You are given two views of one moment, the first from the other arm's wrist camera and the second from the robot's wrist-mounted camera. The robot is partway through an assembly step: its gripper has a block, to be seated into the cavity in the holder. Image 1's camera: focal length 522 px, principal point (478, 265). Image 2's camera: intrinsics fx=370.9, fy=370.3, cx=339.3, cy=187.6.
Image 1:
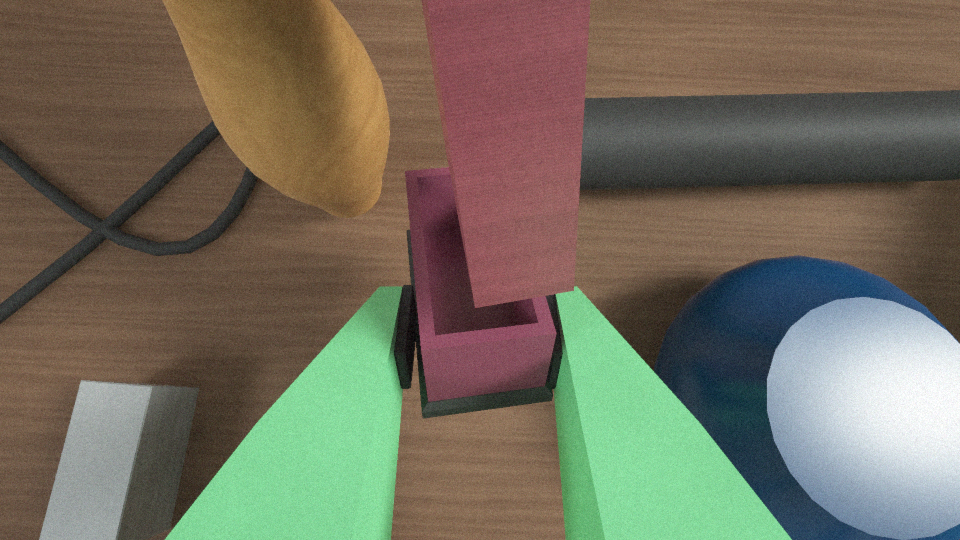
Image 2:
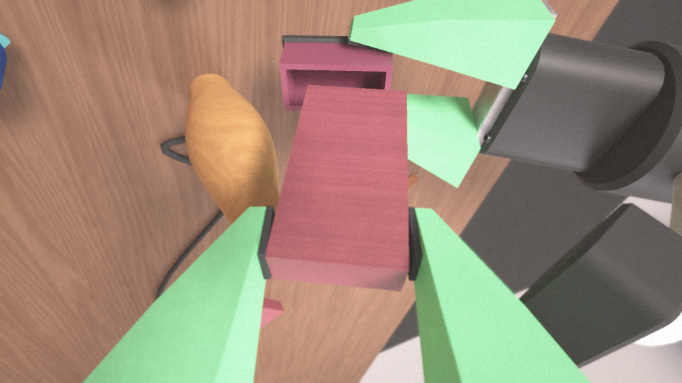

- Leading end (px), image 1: (500, 214)
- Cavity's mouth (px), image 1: (470, 241)
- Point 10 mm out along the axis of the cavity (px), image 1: (470, 203)
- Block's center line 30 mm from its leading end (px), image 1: (485, 33)
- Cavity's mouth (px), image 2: (336, 89)
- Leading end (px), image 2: (356, 102)
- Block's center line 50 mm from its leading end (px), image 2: (344, 203)
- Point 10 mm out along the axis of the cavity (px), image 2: (335, 102)
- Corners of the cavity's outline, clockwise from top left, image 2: (285, 69), (386, 71), (382, 107), (289, 105)
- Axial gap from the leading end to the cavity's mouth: 15 mm
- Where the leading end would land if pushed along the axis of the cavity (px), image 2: (356, 81)
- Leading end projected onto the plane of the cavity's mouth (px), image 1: (497, 272)
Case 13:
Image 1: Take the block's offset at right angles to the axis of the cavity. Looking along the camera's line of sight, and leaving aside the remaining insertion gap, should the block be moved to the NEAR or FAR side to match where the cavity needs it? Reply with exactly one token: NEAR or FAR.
FAR
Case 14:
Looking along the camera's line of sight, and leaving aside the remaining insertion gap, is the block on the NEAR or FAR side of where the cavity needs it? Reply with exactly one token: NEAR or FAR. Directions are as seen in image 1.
NEAR
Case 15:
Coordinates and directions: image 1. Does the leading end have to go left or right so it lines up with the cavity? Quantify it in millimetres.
Left, 5 mm
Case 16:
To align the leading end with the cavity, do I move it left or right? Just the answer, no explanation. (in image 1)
Left
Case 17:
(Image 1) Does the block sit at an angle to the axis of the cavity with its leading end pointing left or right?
Right
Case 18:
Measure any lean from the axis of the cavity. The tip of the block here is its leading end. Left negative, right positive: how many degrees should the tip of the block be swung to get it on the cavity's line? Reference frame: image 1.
-6°
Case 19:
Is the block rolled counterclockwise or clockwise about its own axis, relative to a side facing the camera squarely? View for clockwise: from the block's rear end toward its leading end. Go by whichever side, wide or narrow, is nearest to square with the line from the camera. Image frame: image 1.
Counterclockwise
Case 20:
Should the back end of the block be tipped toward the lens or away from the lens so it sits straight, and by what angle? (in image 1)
Toward the lens, 3°
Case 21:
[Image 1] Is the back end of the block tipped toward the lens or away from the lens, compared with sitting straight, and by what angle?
Away from the lens, 3°
